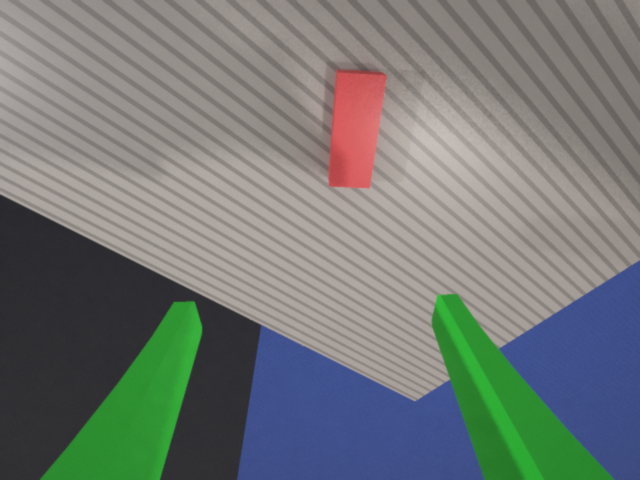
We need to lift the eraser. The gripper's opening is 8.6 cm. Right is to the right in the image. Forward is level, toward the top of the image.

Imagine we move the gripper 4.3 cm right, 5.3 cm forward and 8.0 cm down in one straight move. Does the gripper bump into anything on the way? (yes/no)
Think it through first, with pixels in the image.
Path of the gripper's tip: (316, 311) to (403, 108)
Height above the table: 9.2 cm to 1.1 cm
Nothing is in the way.
Answer: no

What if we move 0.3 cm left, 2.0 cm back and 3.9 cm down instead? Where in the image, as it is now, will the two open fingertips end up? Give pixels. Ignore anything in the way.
(221, 286) and (396, 281)

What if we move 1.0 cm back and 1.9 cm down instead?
(215, 298) and (416, 292)

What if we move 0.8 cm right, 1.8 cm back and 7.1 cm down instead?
(253, 244) and (403, 240)

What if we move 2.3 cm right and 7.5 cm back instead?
(277, 423) and (453, 417)

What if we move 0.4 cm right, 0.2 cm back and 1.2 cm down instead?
(218, 297) and (434, 291)

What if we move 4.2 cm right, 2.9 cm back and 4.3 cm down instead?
(313, 292) and (478, 288)

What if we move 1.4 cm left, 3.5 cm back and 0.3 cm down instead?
(183, 368) and (385, 362)

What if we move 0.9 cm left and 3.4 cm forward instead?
(146, 236) and (425, 229)
